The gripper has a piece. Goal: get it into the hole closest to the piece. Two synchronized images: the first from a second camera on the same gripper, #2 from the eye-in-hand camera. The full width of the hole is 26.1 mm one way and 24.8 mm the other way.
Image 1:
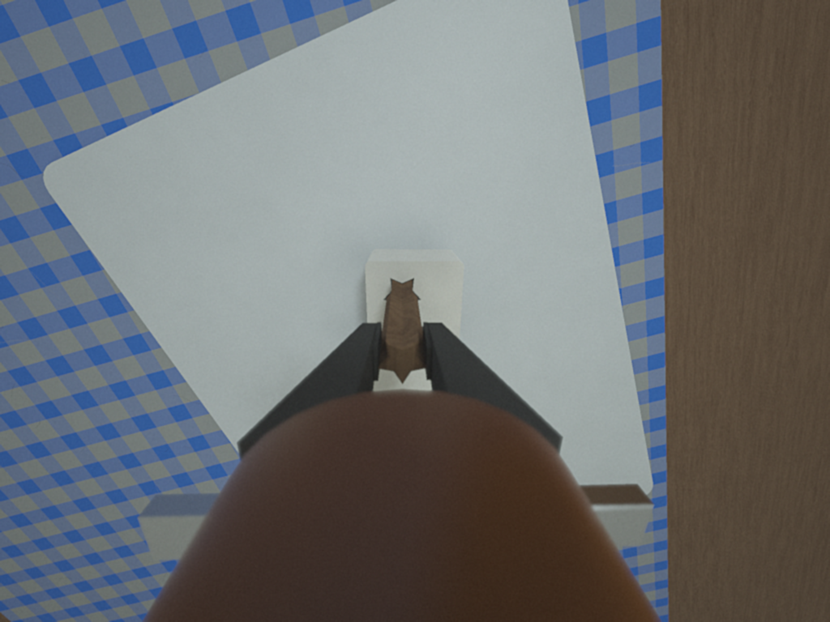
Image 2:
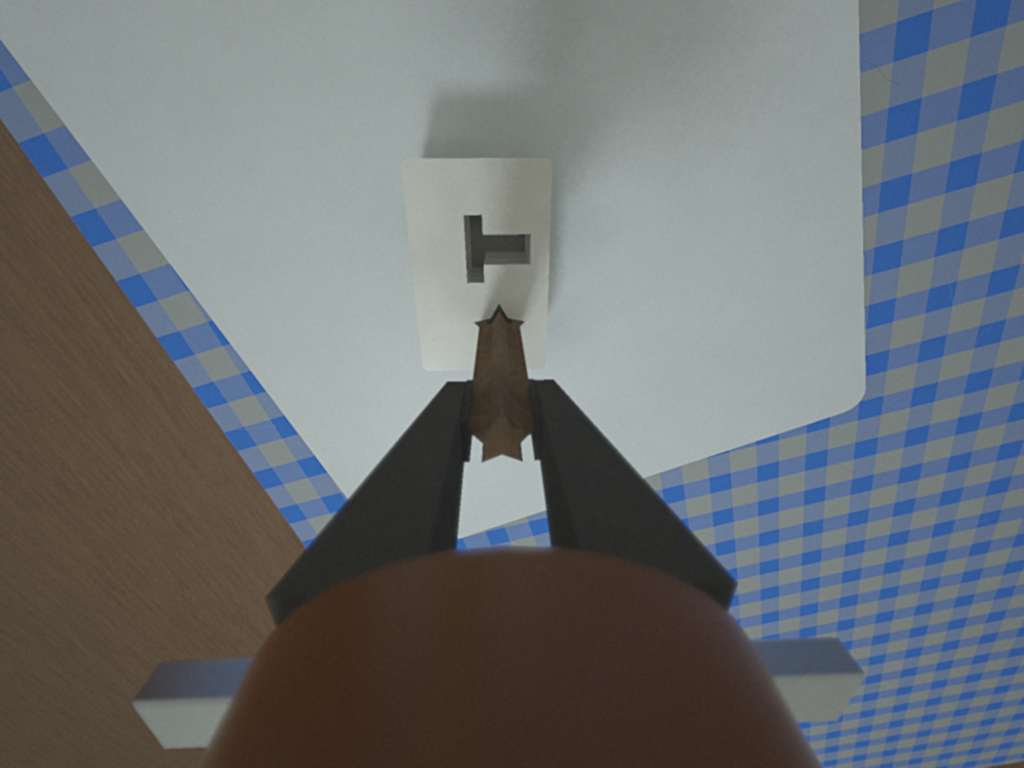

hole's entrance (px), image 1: (402, 293)
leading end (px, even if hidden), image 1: (402, 292)
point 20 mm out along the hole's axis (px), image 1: (402, 303)
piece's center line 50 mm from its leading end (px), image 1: (402, 318)
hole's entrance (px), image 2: (499, 329)
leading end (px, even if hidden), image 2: (499, 332)
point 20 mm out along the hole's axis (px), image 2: (499, 343)
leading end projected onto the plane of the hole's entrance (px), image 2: (499, 332)
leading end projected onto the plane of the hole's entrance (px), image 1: (402, 292)

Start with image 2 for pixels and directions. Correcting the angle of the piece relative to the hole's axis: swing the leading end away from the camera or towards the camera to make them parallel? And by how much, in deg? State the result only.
0 degrees

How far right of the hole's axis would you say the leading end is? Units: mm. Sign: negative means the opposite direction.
0.0

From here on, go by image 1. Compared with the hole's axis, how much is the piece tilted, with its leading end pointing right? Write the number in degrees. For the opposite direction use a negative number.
0
